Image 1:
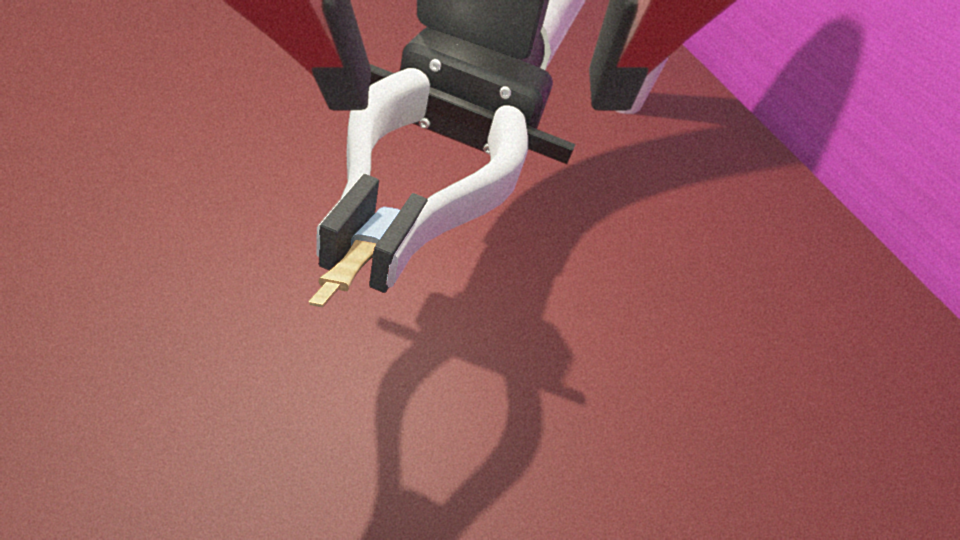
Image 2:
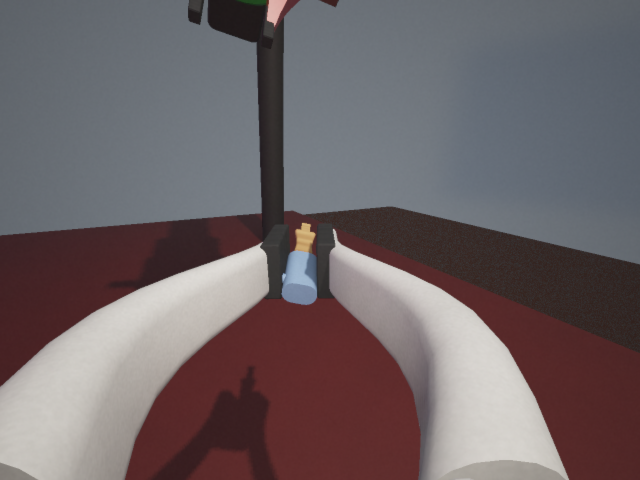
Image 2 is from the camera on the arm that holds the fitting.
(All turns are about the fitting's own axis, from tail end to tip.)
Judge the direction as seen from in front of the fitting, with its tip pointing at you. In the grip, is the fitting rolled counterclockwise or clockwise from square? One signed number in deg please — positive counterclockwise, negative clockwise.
14
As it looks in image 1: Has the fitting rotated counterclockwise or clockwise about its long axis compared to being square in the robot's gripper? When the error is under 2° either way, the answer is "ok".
counterclockwise
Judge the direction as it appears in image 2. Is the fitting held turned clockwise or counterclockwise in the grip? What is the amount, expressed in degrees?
14° clockwise
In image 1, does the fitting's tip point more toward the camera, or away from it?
toward
